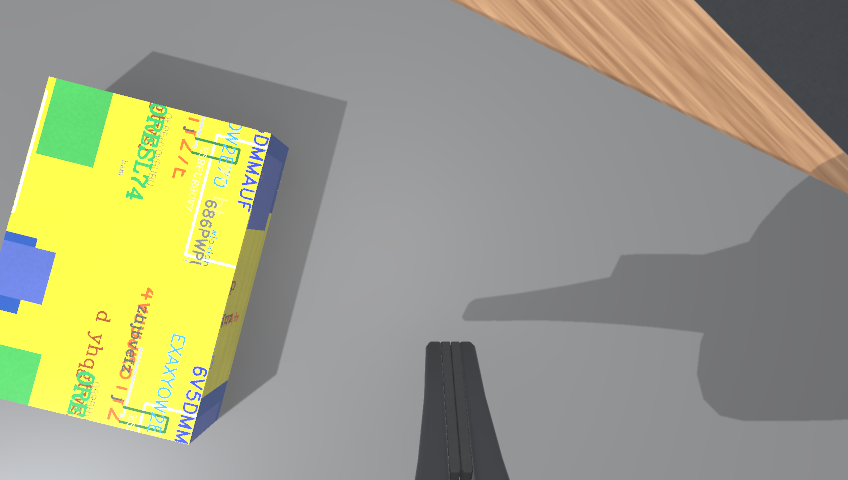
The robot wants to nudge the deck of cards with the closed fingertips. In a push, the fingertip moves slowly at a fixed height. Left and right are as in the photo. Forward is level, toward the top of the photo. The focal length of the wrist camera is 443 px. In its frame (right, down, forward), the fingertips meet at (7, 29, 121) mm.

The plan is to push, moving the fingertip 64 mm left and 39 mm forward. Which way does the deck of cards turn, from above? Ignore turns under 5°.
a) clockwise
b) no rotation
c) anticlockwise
c

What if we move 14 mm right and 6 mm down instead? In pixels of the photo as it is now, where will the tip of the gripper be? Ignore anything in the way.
(497, 341)

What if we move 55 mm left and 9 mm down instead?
(258, 340)

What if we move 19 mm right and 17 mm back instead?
(519, 408)
